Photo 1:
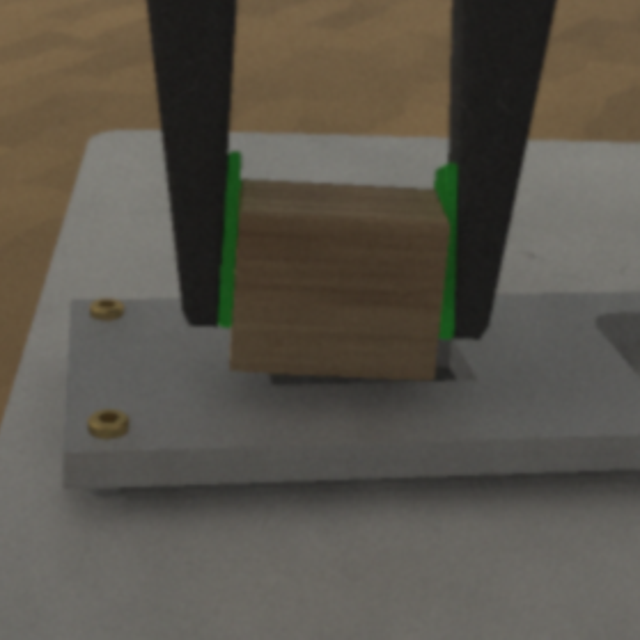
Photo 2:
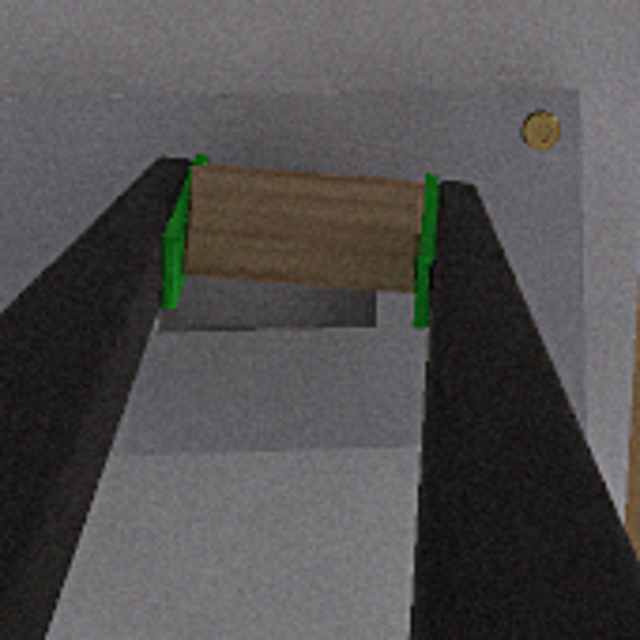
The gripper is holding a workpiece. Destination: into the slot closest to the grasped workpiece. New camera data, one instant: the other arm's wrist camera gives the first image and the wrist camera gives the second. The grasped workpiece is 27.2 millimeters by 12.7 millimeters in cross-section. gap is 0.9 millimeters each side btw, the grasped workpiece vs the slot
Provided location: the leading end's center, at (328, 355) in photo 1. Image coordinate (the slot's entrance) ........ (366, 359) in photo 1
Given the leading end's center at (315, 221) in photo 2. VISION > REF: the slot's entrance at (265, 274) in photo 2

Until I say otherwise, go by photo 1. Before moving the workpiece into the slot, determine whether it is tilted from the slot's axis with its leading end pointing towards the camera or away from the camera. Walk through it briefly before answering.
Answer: Leading end at (328, 355)
20 mm back along its center line: (340, 218)
If it were straight, that would be at (336, 216)
The difference has a component of 1.8 px towards the camera
At about 2.51 px/mm, that's 1.8 / 2.51 = 0.7 mm
Its back end leans asin(0.7 / 20) = 2° that way, so its leading end points away from the camera
Answer: away
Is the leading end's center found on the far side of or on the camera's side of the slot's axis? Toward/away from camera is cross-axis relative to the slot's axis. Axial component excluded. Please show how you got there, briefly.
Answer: Leading end at (328, 355), slot at (366, 359)
Gap along the axis ≈ 4.2 mm
Pushed straight in, it lands at (327, 383)
Its miss has a component of 26.6 px towards the camera
Scale that way ≈ 3.17 px/mm
Offset = 26.6 / 3.17 = 8.4 mm
Answer: camera's side
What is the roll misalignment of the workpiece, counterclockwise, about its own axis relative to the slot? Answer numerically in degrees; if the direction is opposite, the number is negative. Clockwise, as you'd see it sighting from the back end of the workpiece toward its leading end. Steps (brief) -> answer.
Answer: Across its leading end, its midline runs from (232, 350) to (424, 359)
Matched to the slot, that would run from (233, 355) to (422, 354)
So it's rolled about 6° clockwise
Answer: -6
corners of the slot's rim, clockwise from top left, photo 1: (259, 339), (451, 336), (477, 380), (271, 385)
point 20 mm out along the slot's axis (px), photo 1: (373, 227)
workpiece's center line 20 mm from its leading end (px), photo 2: (305, 228)
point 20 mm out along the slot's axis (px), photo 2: (254, 293)
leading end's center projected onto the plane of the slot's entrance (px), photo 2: (317, 218)
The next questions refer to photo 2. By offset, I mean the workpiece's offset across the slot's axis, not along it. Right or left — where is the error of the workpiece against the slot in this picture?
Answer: Right
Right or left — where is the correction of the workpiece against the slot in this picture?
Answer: Left
